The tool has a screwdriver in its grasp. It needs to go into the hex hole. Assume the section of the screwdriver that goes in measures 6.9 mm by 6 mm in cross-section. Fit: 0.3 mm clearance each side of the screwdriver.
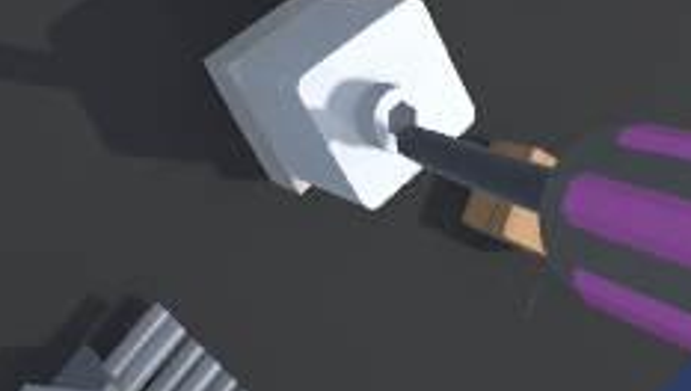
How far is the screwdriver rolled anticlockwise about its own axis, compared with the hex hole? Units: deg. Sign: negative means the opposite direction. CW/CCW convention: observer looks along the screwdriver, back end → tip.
-3

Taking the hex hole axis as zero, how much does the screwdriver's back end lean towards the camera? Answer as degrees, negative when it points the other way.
11

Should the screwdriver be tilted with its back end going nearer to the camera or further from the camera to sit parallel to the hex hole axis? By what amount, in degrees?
11 deg further

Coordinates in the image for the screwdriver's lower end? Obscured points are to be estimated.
(410, 142)

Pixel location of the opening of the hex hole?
(402, 120)

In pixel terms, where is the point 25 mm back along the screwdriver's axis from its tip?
(461, 161)

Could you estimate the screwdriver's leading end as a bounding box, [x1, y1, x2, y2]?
[397, 127, 422, 156]

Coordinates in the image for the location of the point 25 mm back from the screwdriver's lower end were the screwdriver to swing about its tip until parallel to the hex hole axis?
(485, 161)

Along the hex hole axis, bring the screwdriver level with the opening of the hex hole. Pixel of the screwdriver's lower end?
(396, 138)
